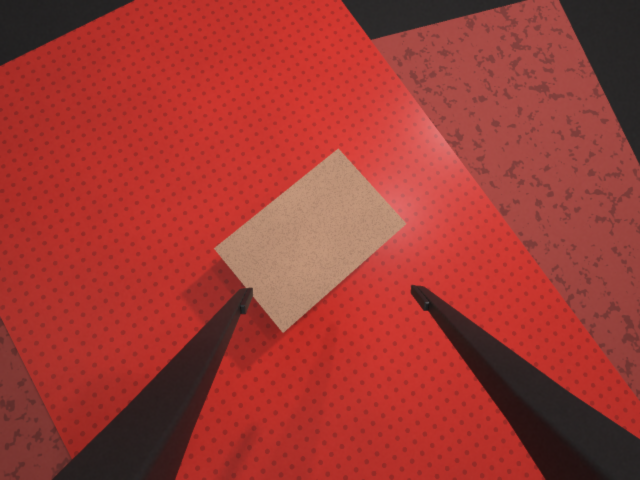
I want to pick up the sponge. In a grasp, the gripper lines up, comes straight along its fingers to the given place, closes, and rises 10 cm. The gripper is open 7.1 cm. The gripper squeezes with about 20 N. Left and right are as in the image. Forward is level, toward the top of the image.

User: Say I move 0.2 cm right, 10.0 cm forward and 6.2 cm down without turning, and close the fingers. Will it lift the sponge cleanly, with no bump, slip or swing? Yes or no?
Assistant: No

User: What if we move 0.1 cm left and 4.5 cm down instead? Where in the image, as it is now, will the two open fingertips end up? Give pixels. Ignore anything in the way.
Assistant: (266, 287) and (381, 286)

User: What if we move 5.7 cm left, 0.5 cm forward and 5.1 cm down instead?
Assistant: (178, 280) and (292, 278)

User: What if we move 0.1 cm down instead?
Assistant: (253, 291) and (409, 289)
